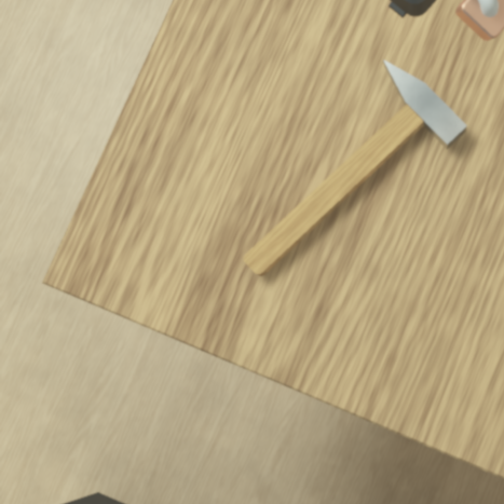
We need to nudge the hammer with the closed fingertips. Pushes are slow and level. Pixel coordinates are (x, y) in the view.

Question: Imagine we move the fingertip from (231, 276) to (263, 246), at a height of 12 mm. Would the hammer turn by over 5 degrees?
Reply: No.
